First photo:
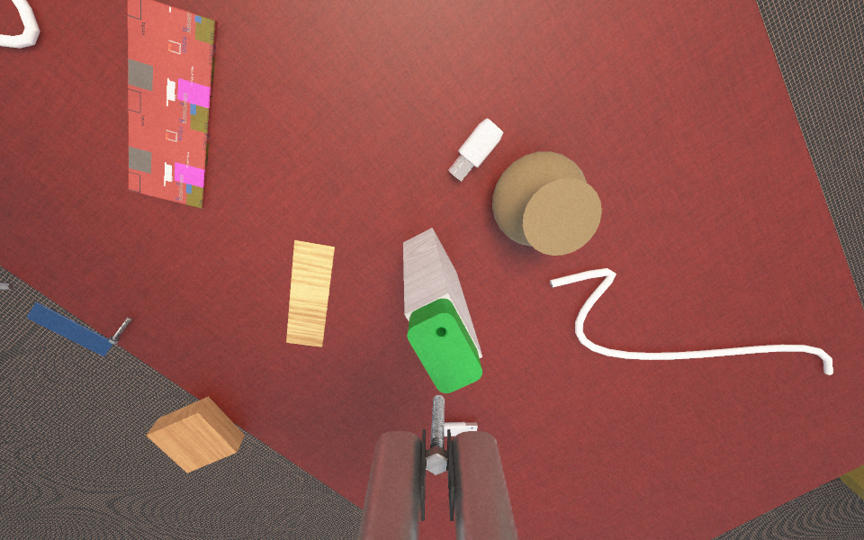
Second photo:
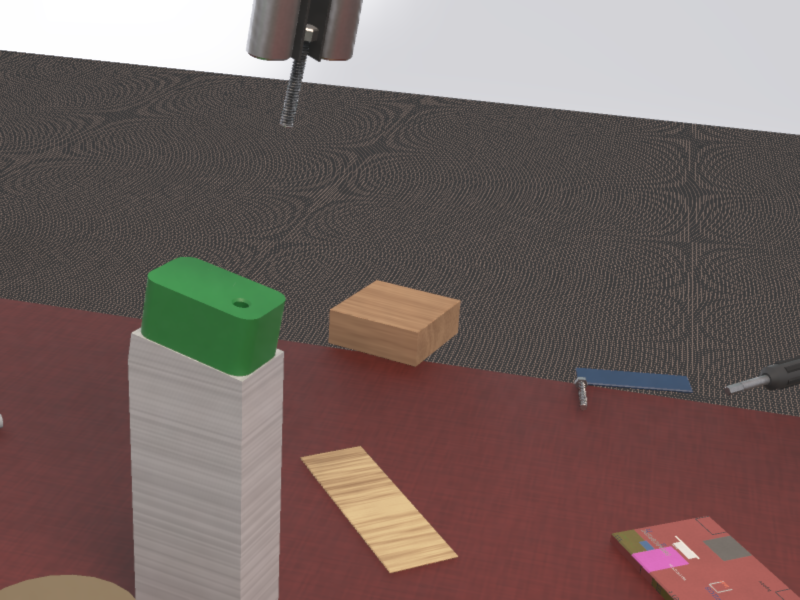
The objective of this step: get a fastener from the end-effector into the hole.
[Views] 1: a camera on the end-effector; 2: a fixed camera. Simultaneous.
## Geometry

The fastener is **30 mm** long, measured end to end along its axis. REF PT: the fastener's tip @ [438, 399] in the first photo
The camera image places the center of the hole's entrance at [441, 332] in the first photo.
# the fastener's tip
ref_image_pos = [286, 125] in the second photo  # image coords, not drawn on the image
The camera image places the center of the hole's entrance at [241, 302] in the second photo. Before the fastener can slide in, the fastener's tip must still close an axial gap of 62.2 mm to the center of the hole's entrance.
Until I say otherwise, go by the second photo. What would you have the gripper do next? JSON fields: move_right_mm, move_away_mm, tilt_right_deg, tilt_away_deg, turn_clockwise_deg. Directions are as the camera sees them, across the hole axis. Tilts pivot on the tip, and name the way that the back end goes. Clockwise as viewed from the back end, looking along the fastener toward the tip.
{"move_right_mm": -4.5, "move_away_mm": 2.4, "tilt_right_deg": -2, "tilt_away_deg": -1, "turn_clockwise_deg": 0}
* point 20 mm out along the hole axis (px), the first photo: [442, 352]
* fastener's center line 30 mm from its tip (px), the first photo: [436, 464]
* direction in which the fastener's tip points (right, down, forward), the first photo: [0.04, -0.27, 0.96]
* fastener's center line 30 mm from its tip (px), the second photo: [306, 27]
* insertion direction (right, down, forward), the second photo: [-0.20, 0.88, 0.43]
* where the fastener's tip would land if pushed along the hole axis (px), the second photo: [254, 308]
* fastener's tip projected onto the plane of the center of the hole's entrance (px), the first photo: [436, 324]
